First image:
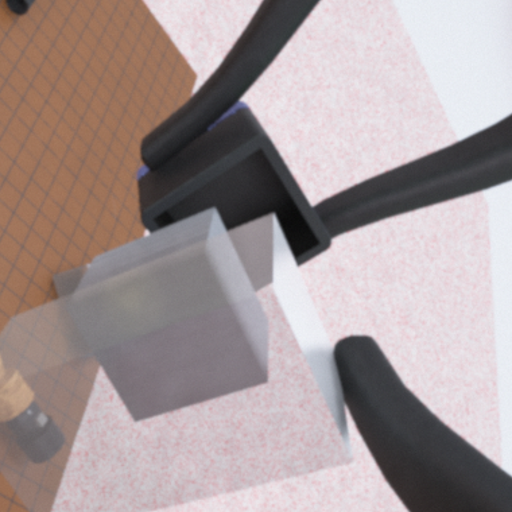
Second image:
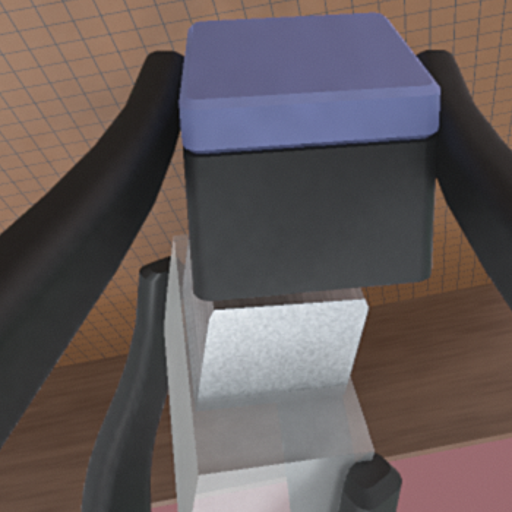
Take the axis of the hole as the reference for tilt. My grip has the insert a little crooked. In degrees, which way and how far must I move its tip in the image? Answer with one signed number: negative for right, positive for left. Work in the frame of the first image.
11°

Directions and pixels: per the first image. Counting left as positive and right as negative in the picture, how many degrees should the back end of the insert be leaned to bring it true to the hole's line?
-11°

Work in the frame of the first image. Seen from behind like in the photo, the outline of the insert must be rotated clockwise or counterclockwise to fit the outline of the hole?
counterclockwise

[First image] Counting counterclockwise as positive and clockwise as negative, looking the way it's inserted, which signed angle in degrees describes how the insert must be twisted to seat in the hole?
8°

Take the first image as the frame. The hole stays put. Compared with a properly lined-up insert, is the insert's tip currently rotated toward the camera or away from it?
The tip is rotated 6° away from the camera.

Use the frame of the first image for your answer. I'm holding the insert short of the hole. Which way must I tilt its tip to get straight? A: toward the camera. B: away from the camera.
A

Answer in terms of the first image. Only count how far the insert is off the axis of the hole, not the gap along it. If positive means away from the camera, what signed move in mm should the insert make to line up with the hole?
-1.5 mm

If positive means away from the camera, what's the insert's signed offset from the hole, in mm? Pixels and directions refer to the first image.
+1.5 mm

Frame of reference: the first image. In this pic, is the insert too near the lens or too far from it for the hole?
Too far

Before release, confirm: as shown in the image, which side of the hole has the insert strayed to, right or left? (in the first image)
Left

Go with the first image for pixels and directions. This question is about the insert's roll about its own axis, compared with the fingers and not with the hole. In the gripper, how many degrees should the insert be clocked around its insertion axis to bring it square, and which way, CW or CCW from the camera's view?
27° CW

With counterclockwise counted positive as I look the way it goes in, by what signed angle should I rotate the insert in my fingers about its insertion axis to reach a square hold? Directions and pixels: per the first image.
-27°
